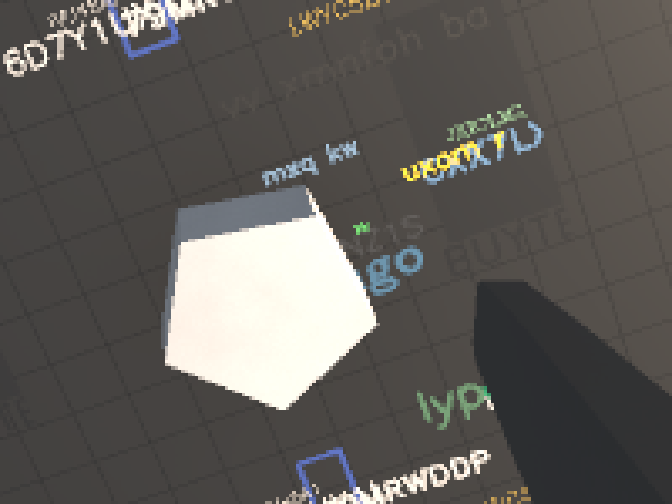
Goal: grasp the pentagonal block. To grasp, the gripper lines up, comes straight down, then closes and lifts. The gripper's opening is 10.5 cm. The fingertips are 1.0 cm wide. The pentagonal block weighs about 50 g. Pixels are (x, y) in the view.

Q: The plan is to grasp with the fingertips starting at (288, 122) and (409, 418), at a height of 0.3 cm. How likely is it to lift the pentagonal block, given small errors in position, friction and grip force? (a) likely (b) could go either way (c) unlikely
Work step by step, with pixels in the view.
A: Way in: clear.
The fingers overlap it by 2.0 cm from their tips.
Width at the pads: 4.1 cm
Once gripped, the pads press on it about 20° from head-on.
Weight: about 50 g
Center of mass: (260, 294), 2.5 cm horizontally from the middle of where it's gripped
The pads can hold that.
Answer: a
